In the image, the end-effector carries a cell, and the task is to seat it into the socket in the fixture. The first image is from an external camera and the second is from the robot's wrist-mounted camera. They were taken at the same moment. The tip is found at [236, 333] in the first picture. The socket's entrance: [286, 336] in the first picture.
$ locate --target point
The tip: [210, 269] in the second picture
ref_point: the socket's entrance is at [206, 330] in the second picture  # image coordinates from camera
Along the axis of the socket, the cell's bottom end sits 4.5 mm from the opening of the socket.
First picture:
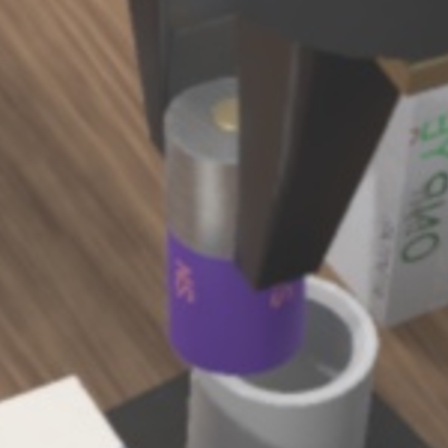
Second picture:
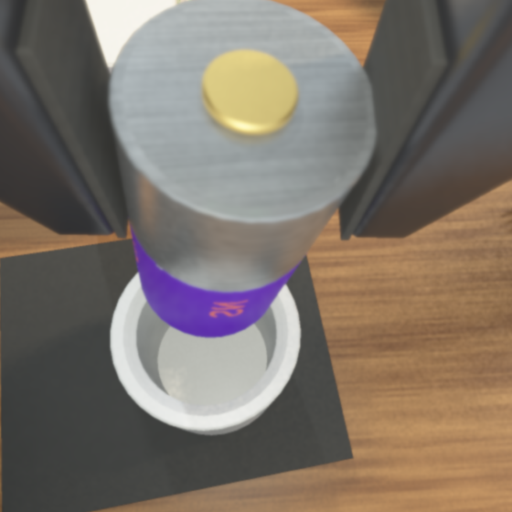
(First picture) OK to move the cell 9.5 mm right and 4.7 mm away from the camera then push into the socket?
Not yet. Swing the cell's rear end 3° right and 6° towards the camera, pivoting on its tip. Then make that move, and guide it straight in.
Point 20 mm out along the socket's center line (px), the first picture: [293, 261]
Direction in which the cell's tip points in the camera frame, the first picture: [0.03, 0.71, 0.70]
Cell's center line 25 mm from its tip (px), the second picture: [223, 210]
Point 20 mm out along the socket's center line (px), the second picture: [199, 301]
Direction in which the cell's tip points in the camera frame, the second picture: [-0.16, 0.35, 0.92]
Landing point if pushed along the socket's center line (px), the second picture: [211, 276]
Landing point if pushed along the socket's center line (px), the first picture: [235, 349]

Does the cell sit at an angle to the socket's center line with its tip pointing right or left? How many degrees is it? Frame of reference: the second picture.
6° left

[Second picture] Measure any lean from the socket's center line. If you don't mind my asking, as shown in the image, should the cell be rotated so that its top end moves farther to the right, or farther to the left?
Its top end should move 6° farther to the left.
